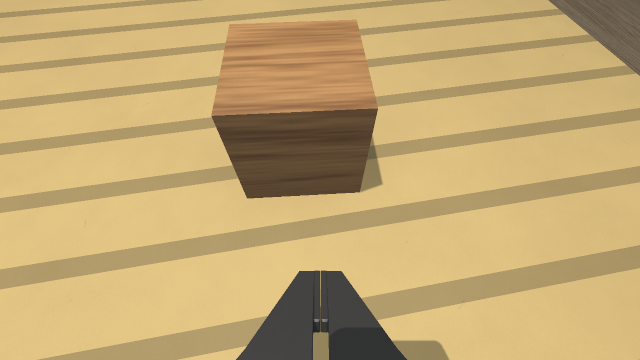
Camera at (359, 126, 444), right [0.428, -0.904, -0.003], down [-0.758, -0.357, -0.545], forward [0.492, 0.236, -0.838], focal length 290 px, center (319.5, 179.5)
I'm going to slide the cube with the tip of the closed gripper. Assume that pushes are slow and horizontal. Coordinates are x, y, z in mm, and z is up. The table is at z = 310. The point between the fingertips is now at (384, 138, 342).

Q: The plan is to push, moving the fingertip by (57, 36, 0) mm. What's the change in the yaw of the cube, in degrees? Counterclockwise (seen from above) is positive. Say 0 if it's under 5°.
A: 0

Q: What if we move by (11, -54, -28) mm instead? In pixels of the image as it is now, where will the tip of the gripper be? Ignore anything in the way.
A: (454, 327)

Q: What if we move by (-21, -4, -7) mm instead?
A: (304, 346)

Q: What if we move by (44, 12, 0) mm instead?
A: (338, 170)

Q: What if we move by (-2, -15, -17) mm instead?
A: (353, 307)

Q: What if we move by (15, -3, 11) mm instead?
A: (348, 231)
